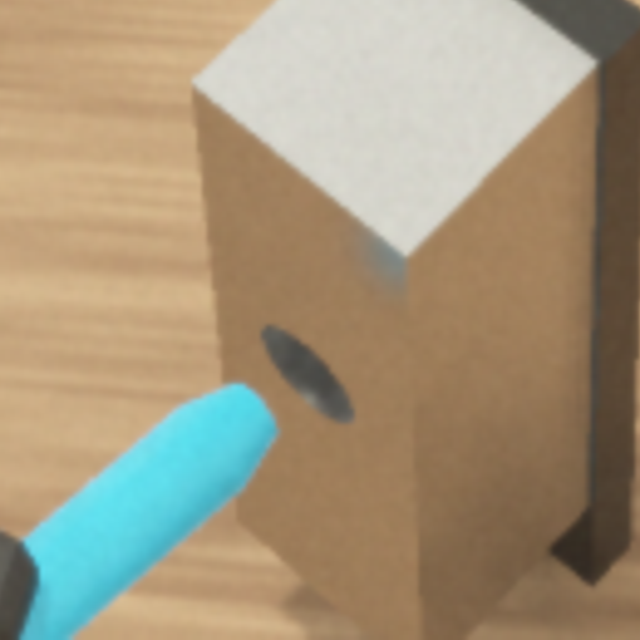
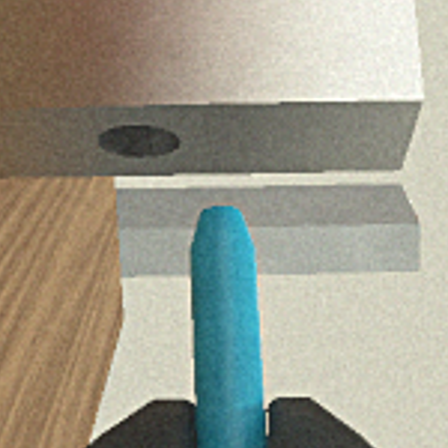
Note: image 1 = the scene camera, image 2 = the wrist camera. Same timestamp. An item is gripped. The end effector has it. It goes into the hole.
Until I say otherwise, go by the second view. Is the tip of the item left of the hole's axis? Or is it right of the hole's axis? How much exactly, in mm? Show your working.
Tip at (220, 214), hole at (138, 141)
Gap along the axis ≈ 8.9 mm
Pushed straight in, it lands at (220, 148)
Its miss has a component of 81.7 px right
Scale that way ≈ 7.83 px/mm
Offset = 81.7 / 7.83 = 10.4 mm
Final answer: 10.4 mm right
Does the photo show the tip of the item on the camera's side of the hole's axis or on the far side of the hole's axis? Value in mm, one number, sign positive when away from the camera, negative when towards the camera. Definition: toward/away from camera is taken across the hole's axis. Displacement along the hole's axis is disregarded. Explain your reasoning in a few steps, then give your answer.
The second view: tip at (220, 214), hole at (138, 141)
The first view: tip at (254, 410), hole at (307, 374)
Let g be the gap along the axis, d the offset away from the second view's camera, and s the offset to the right in the second view
s ≈ 10.4 mm
In the second view it looks 8.8 mm out along the axis: 0.92 g + 0.39 d - 0.02 s = 8.8
In the first view it looks -1.0 mm across the axis (right is positive): 0.96 d - 0.28 s = -1.0
Solving: g = 8.9 mm, d = 2.0 mm
Final answer: 2.0
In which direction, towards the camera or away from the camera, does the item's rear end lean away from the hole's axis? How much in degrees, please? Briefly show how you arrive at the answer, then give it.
Tip at (220, 214)
20 mm back along its center line: (228, 368)
If it were straight, that would be at (221, 371)
The difference has a component of 2.0 px towards the camera
At about 1.55 px/mm, that's 2.0 / 1.55 = 1.3 mm
Its rear end leans asin(1.3 / 20) = 4° that way, so its tip points away from the camera
Final answer: 4° towards
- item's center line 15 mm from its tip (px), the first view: (119, 526)
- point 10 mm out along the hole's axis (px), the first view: (226, 456)
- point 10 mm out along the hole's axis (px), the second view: (136, 216)
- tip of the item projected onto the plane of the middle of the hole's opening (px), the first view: (328, 336)
